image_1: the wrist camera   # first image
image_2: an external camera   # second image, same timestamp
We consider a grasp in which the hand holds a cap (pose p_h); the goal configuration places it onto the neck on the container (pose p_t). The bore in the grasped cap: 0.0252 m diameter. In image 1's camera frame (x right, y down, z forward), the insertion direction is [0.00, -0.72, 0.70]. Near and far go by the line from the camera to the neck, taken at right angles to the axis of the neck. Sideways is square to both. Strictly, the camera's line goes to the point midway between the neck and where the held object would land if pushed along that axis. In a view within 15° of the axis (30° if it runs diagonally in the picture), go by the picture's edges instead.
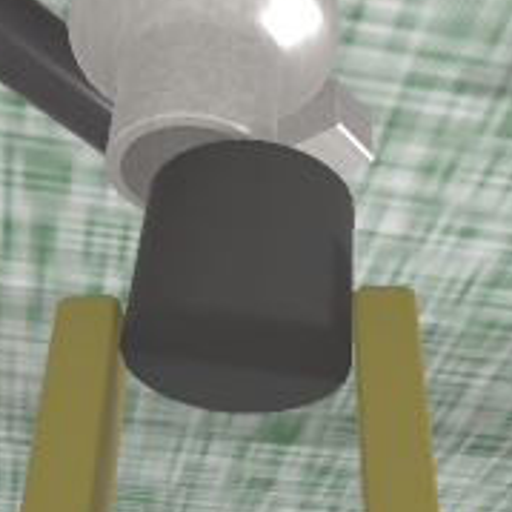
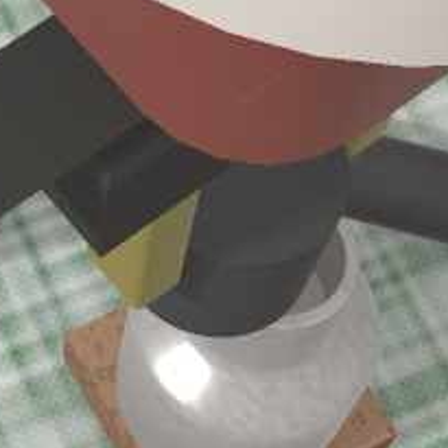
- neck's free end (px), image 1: (190, 173)
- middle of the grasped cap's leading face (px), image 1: (251, 206)
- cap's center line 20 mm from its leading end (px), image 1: (238, 331)
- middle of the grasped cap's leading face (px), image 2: (214, 249)
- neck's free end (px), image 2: (282, 254)
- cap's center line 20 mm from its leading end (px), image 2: (238, 182)
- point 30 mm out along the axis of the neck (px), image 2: (322, 156)
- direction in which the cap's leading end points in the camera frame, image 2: [-0.05, 0.37, 0.93]
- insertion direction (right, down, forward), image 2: [-0.02, 0.35, 0.94]
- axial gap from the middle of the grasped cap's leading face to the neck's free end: 0.8 mm
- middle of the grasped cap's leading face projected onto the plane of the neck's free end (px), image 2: (213, 251)
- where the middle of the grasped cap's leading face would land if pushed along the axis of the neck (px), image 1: (251, 201)
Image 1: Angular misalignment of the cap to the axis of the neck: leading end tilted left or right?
right
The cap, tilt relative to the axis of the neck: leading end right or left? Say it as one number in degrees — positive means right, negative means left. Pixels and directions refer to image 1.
3
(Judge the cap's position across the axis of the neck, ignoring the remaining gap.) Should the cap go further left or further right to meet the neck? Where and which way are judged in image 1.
left
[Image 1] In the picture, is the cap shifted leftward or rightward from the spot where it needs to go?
It's shifted rightward.
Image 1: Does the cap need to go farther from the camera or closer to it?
Closer to the camera, by 5.4 mm.
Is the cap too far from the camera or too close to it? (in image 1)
Too far from the camera, by 5.4 mm.
